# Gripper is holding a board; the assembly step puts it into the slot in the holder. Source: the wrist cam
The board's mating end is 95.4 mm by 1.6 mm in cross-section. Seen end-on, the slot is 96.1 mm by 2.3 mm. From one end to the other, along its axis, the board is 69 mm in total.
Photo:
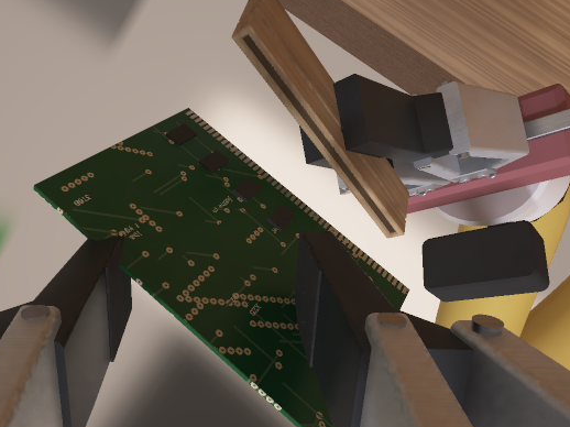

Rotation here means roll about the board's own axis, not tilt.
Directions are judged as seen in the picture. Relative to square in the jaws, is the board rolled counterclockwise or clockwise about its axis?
Clockwise

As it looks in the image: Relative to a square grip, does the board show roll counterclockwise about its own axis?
No

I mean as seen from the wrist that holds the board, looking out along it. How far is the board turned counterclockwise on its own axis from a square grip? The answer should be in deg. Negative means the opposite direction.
-27

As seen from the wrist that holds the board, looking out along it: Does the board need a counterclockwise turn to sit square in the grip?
Yes

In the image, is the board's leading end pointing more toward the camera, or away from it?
Away
